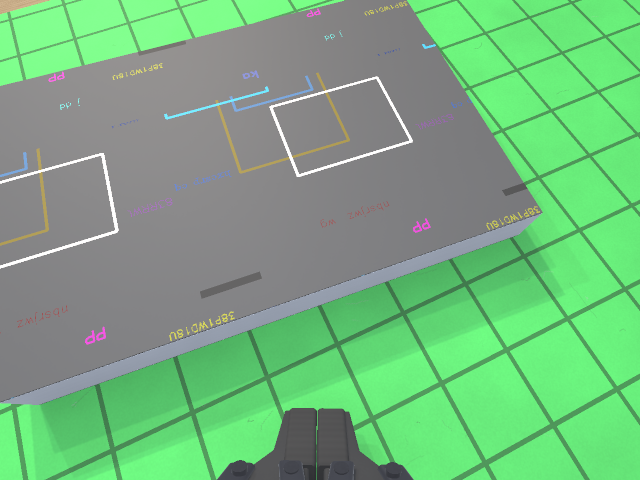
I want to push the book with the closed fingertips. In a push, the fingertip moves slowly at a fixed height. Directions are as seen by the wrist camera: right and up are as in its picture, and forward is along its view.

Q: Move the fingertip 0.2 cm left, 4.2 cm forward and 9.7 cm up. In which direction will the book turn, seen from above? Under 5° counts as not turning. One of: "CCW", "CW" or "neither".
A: CCW

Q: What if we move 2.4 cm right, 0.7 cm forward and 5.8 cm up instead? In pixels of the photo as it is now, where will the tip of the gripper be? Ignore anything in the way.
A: (379, 270)

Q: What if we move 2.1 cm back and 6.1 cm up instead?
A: (316, 265)
